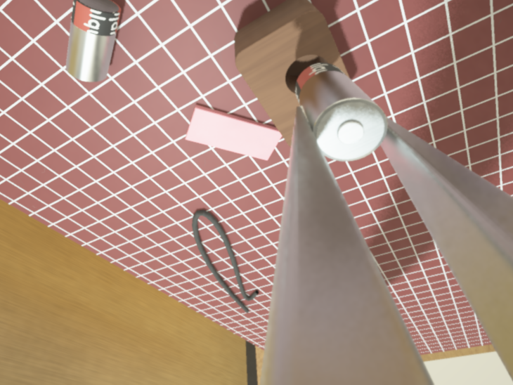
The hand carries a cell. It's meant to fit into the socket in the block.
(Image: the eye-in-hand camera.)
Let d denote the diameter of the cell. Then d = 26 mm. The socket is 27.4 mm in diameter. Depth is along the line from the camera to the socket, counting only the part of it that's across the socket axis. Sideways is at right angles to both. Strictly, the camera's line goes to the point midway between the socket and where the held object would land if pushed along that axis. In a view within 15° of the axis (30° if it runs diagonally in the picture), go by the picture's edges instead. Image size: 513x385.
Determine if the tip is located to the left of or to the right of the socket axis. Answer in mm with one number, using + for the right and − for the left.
3.1
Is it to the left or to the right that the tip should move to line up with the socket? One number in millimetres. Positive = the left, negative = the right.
3.1
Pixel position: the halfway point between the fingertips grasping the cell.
(332, 110)
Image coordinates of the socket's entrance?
(307, 76)
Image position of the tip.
(320, 87)
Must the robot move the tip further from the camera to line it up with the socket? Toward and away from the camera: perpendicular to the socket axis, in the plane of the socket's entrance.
Yes
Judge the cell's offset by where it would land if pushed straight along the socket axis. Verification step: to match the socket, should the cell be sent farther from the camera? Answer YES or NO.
YES
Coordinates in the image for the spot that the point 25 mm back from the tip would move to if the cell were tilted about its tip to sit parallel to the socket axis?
(335, 114)
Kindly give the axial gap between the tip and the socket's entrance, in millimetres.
23.5 mm
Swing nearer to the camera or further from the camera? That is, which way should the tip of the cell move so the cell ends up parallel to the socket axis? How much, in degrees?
Nearer, 11°
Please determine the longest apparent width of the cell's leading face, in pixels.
52 px
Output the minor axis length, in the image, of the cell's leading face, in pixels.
45 px
